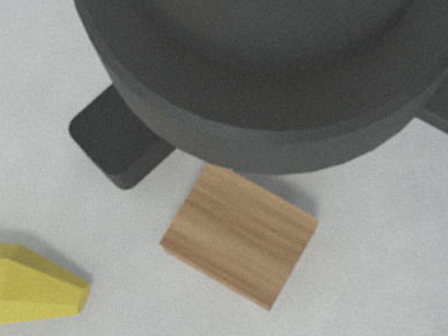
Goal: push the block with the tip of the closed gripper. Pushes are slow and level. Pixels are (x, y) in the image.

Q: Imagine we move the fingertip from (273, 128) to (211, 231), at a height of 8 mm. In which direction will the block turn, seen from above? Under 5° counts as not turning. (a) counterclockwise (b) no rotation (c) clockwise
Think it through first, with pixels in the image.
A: In the image, it goes mostly down.
The center of mass is at (240, 236).
The push's line passes left of the center of mass.
Pushing down, left of the center of mass, turns it counterclockwise.
Answer: a
